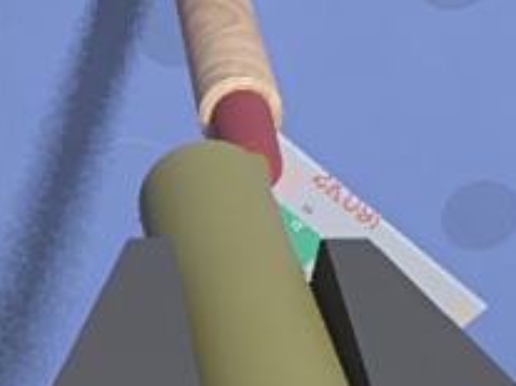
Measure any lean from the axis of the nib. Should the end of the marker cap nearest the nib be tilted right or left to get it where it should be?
right

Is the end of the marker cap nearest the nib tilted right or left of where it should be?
left

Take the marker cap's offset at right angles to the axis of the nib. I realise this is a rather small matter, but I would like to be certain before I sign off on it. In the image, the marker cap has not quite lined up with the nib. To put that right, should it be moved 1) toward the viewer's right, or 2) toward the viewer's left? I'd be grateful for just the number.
1

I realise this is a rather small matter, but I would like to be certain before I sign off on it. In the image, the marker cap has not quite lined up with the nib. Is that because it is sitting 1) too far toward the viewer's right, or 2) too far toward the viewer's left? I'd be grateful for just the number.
2

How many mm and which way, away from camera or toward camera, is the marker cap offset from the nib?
9.2 mm toward the camera.

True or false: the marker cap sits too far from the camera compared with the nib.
False

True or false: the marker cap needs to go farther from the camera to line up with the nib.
True
